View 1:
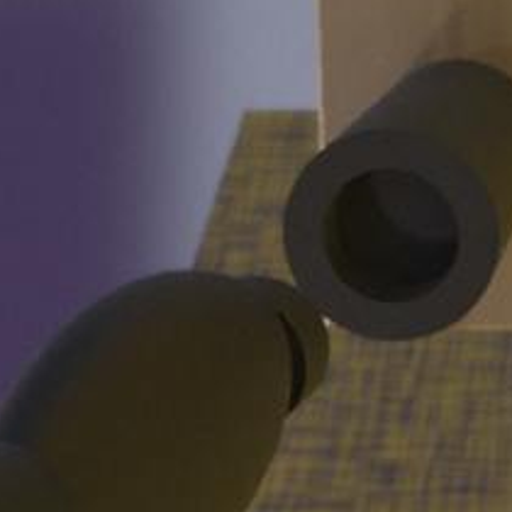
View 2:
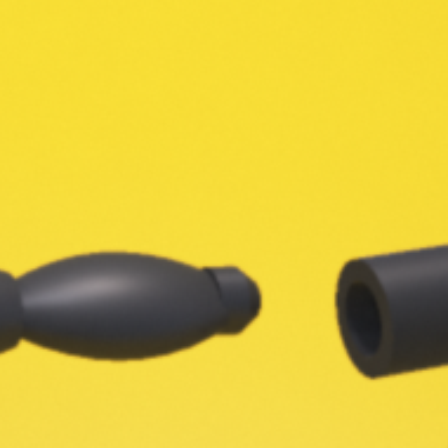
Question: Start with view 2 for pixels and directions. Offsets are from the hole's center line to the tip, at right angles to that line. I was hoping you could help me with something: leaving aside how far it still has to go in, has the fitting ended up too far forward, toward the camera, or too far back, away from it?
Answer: forward
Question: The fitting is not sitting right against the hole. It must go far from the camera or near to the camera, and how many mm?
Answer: Far from the camera, by 1.6 mm.
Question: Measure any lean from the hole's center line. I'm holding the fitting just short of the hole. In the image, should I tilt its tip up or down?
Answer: Up
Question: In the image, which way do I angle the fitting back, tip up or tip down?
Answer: Tip up
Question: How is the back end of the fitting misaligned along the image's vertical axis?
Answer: Tilted up
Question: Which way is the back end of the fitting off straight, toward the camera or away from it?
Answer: Toward the camera, by 5°.
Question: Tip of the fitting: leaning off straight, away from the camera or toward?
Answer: Away
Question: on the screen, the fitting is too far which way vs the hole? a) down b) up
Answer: b
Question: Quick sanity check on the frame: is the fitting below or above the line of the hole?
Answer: Above
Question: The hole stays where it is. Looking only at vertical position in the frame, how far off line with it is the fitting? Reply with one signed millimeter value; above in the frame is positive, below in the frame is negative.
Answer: +6.3 mm
